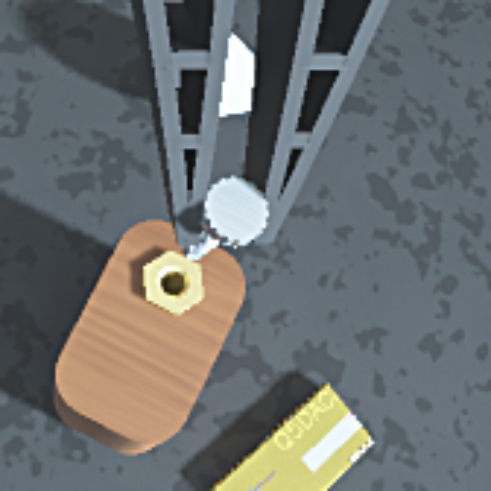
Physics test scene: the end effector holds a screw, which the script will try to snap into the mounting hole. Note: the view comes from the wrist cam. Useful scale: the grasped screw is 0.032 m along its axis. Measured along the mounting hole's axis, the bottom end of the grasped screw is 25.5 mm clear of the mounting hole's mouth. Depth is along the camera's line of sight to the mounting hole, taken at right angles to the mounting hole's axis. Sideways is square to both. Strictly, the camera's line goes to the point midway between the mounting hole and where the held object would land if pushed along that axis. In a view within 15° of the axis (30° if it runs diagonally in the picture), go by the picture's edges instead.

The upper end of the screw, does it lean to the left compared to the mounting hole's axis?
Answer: no
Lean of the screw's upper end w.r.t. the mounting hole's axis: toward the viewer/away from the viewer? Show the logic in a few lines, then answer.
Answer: If it were straight, the screw would be seen about 22° from end-on
It's seen about 20° from end-on
Its upper end leans 22 - 20 = 2° toward the viewer, so its leading end points away from the viewer
=> toward
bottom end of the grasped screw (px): [192, 249]
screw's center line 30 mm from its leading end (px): [233, 212]
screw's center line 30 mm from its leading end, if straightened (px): [222, 197]
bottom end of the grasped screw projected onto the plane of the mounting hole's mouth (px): [174, 282]
